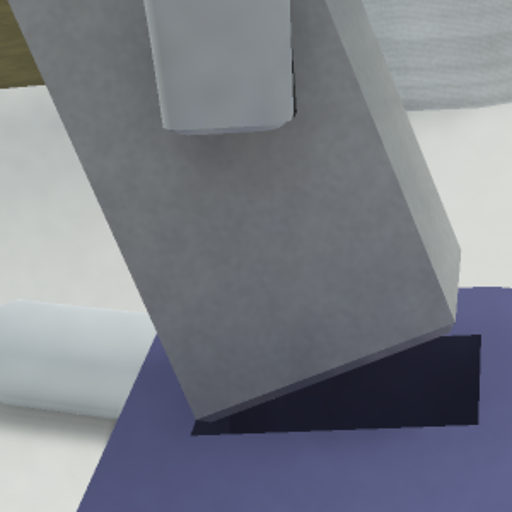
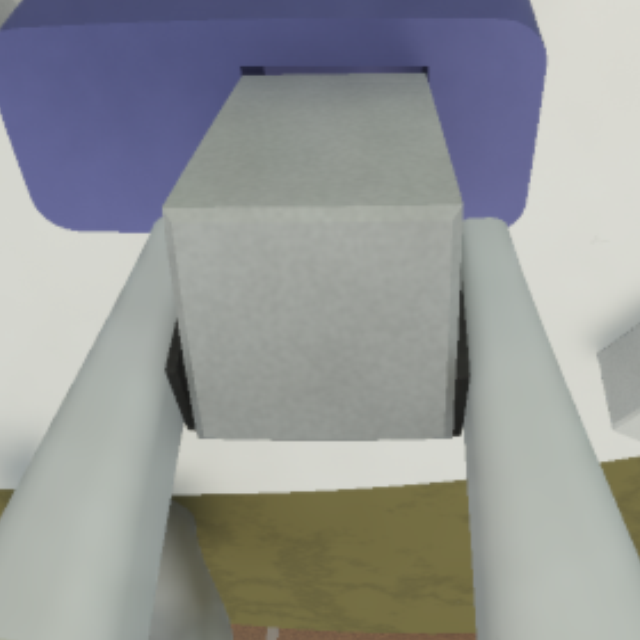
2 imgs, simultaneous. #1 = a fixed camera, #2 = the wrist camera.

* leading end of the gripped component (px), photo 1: [337, 341]
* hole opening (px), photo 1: [342, 382]
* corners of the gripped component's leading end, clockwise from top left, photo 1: [239, 348], [455, 265], [449, 333], [211, 422]
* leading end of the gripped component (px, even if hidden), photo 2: [335, 158]
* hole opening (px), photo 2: [337, 141]
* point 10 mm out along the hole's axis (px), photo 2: [333, 188]
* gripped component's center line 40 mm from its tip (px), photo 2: [319, 315]
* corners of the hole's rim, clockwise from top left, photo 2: [240, 66], [429, 65], [423, 206], [259, 205]
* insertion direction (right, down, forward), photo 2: [0.00, -0.63, 0.77]
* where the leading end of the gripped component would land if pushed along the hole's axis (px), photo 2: [337, 140]
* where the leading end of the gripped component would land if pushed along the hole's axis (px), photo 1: [340, 382]
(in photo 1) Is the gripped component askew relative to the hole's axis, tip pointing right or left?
right
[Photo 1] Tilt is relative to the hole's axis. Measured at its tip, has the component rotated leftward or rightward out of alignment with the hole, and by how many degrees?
Rightward, 19°
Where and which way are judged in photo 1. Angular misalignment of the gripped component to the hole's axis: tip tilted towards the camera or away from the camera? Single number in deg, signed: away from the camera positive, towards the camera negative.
-3
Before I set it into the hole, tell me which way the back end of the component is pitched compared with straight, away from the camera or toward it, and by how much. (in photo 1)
Away from the camera by 3°
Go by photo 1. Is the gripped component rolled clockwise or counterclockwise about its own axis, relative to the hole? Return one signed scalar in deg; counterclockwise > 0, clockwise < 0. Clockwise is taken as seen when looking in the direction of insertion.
0
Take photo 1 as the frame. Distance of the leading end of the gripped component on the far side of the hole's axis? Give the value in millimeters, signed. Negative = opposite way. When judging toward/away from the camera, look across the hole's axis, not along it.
0
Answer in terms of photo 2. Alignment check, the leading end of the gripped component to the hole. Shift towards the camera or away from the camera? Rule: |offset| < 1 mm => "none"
none
